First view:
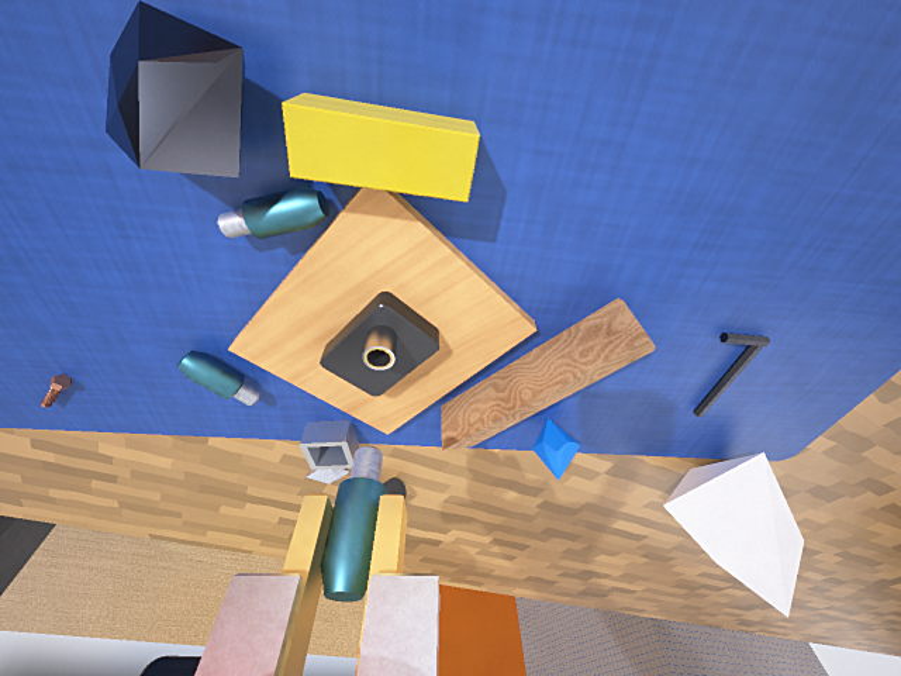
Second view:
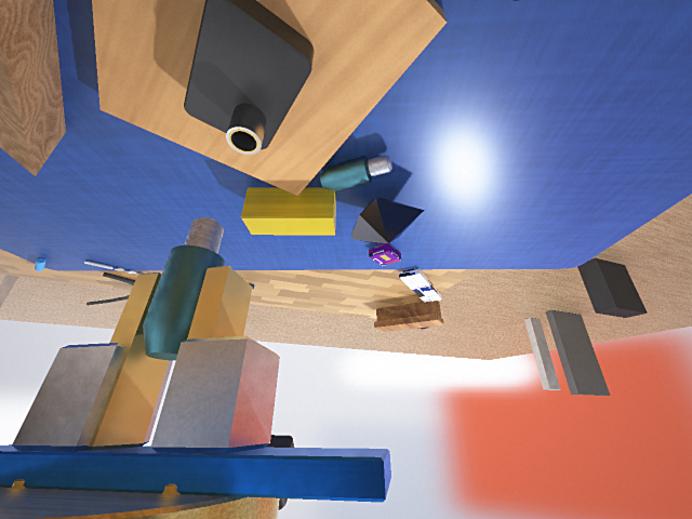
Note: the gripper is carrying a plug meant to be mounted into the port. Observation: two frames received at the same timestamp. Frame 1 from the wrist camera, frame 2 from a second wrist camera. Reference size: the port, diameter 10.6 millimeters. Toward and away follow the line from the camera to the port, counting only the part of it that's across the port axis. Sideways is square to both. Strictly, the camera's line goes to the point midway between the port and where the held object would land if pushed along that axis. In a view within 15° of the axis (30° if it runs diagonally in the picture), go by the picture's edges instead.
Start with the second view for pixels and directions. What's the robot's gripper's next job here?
Swing the plug's rear end 3° away from the camera, pivoting on its leading end. Move the plug 4.0 mm right and 2.1 mm away from the camera. Then guide it straight in.
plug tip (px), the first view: [369, 451]
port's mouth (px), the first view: [378, 358]
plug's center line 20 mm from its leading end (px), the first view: [359, 507]
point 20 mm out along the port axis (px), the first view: [372, 391]
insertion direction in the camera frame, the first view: [-0.03, -0.63, 0.77]
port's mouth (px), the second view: [244, 141]
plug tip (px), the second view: [209, 223]
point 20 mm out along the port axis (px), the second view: [234, 177]
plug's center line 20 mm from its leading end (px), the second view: [193, 275]
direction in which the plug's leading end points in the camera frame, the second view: [0.00, -0.86, 0.51]
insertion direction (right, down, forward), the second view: [0.02, -0.89, 0.46]
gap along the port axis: 44.8 mm
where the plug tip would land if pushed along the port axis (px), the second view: [235, 133]
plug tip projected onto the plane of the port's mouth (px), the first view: [383, 365]
